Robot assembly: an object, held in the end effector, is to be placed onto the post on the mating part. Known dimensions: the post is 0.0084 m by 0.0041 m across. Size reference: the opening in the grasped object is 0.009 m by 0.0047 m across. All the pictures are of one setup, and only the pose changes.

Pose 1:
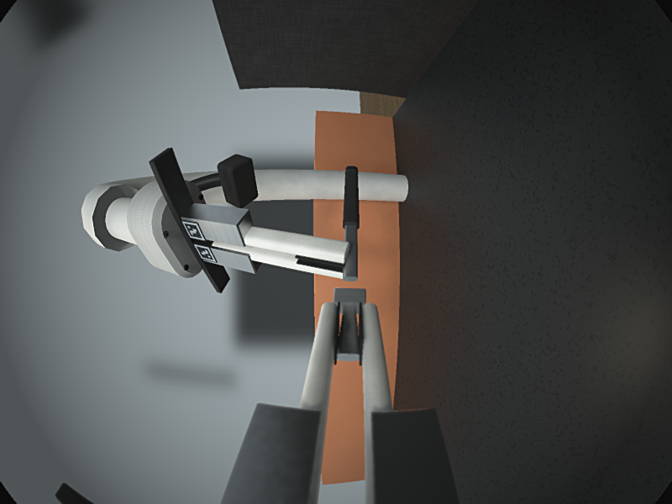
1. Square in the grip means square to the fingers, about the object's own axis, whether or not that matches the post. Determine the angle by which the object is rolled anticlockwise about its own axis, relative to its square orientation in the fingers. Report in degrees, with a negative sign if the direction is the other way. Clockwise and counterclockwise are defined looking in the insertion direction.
0.0
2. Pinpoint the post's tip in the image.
(350, 279)
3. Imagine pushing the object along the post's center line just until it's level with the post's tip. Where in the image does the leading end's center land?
(350, 279)
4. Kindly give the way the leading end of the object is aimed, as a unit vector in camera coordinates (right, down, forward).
[0.05, -0.72, 0.69]

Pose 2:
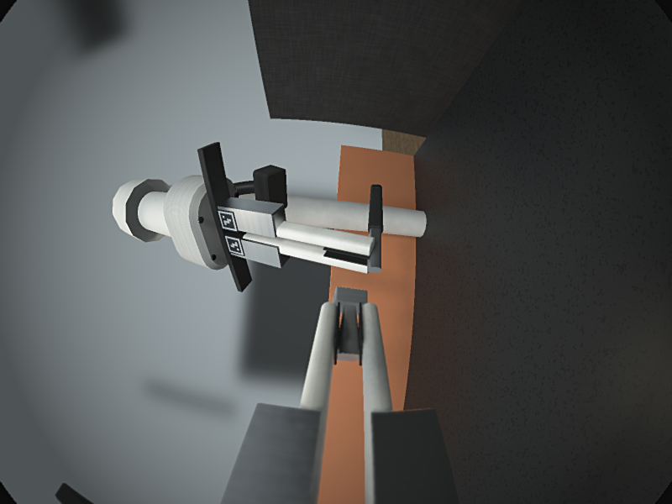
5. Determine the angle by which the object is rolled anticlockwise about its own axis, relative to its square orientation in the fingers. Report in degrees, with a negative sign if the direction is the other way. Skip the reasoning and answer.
-11.4
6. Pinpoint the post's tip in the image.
(374, 269)
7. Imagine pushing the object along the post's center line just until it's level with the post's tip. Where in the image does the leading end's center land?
(353, 268)
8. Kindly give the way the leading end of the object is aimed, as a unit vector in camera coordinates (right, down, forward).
[0.05, -0.72, 0.69]

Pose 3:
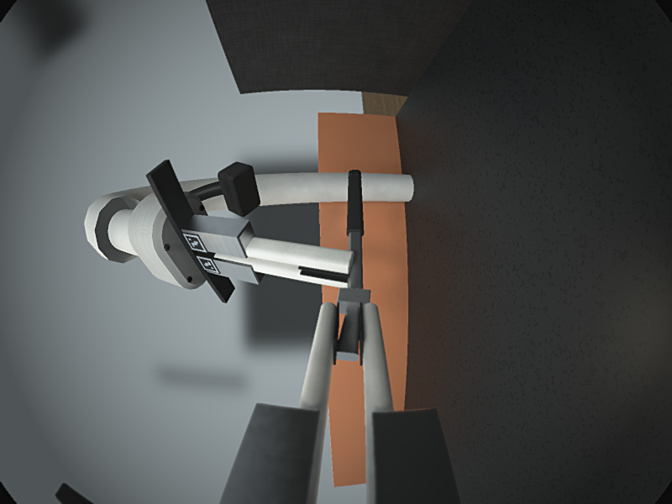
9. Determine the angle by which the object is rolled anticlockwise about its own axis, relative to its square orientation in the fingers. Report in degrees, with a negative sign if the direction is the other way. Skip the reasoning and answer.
+2.0
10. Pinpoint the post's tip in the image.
(355, 289)
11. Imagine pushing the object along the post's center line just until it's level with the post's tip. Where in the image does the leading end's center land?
(355, 289)
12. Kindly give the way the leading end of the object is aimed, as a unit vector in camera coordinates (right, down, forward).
[0.15, -0.70, 0.70]

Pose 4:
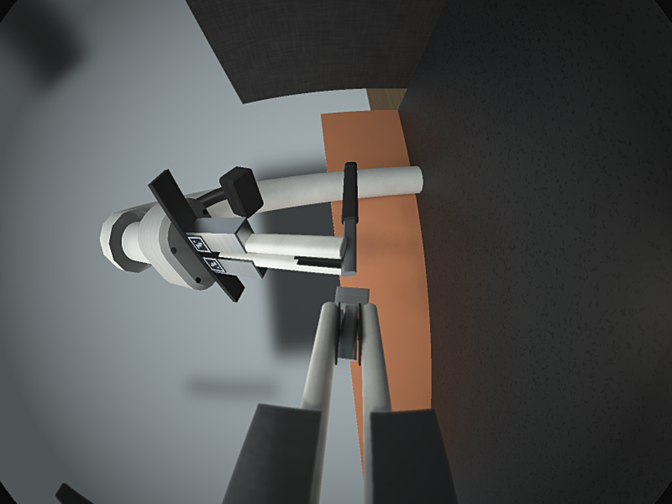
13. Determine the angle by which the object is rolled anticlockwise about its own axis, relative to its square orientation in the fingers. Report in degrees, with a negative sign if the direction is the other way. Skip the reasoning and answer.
+4.8
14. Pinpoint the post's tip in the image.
(348, 274)
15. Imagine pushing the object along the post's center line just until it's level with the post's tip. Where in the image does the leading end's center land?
(353, 275)
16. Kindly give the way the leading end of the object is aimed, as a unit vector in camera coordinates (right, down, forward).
[0.13, -0.88, 0.46]

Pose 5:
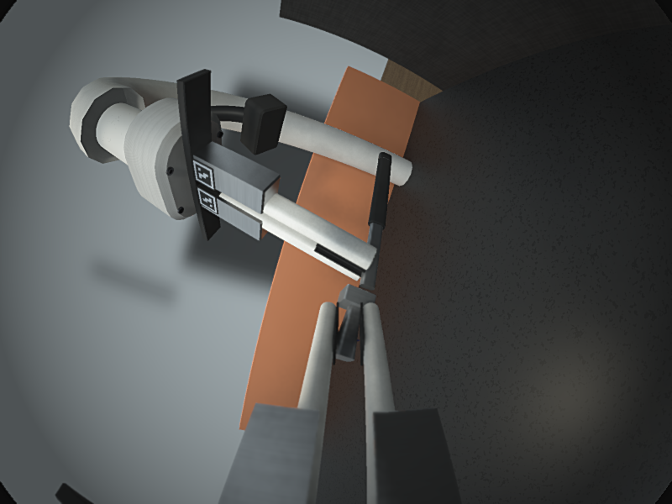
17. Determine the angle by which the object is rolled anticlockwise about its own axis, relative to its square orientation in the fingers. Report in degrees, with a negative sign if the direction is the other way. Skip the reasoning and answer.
-22.9
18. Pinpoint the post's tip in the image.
(367, 287)
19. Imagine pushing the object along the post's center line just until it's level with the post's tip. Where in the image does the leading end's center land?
(359, 284)
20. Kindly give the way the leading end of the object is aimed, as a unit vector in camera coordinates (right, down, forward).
[0.25, -0.78, 0.57]

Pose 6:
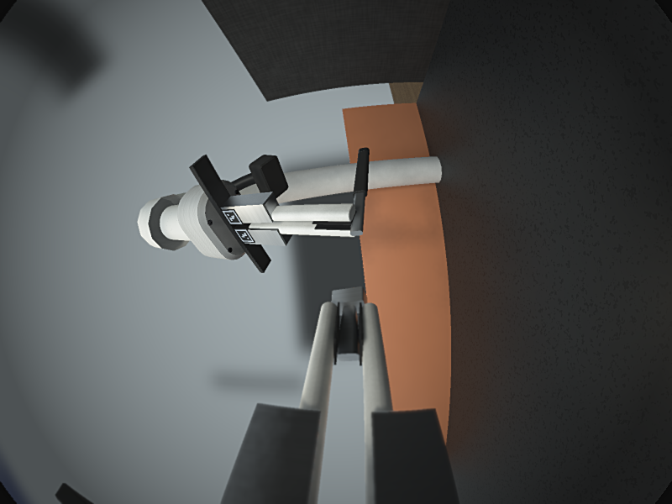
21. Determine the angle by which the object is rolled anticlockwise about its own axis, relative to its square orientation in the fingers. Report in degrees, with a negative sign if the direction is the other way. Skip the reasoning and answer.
+16.1
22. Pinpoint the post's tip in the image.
(356, 233)
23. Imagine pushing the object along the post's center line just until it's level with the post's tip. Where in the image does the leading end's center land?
(356, 233)
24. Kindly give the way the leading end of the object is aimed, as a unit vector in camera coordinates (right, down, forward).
[0.05, -0.72, 0.69]

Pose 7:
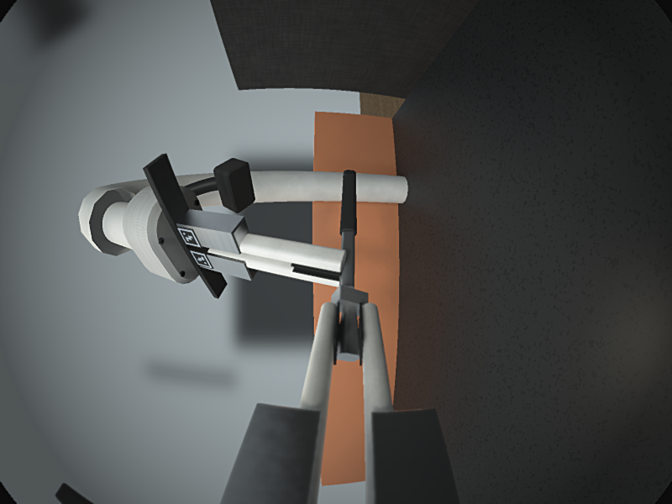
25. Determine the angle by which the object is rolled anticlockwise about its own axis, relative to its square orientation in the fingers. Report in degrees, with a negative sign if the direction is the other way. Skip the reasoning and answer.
-25.5
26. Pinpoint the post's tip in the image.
(346, 288)
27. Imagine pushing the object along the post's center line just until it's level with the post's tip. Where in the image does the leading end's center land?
(349, 286)
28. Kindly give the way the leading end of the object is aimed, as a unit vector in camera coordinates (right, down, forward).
[0.05, -0.72, 0.69]

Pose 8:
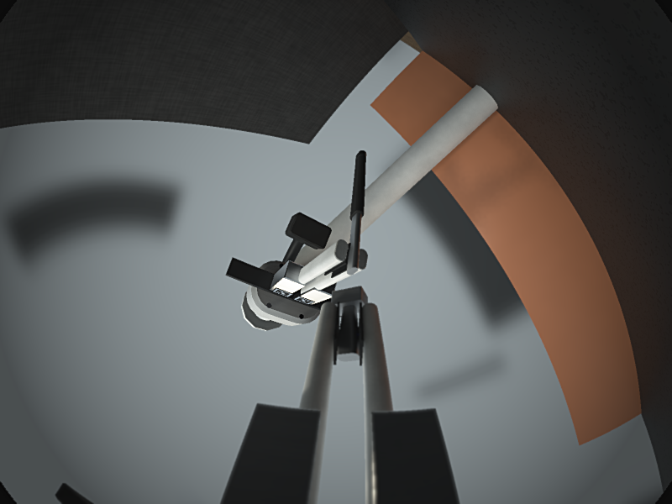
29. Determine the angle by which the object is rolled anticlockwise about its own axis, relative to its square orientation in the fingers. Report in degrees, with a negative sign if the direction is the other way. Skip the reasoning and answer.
+21.3
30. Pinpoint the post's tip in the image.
(352, 271)
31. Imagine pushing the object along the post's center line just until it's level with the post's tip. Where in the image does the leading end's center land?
(352, 271)
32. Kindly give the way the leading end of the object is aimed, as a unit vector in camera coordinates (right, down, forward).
[0.05, -0.72, 0.69]
